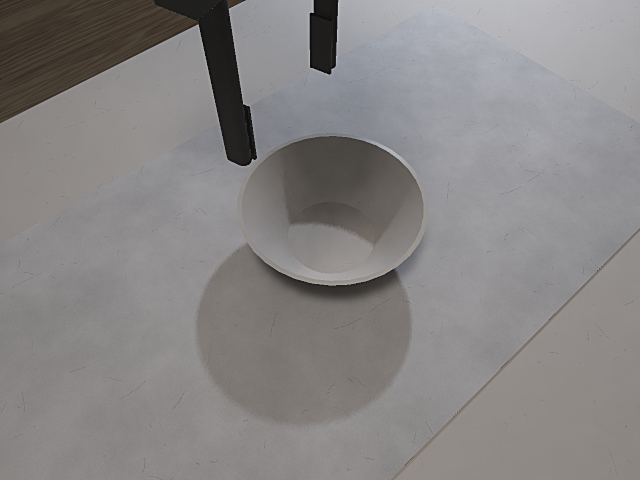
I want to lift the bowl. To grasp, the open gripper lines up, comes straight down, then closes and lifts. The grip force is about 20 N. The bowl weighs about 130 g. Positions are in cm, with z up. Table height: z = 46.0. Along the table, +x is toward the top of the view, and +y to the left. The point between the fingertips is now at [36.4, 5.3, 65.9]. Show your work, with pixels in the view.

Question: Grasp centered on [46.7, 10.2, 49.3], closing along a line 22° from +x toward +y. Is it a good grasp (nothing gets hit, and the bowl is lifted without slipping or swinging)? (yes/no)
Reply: Open fingertips: [229, 153] and [251, 205]
Their height above the table: 3.3 cm
Way in: a finger hits the bowl at [244, 193].
Answer: no
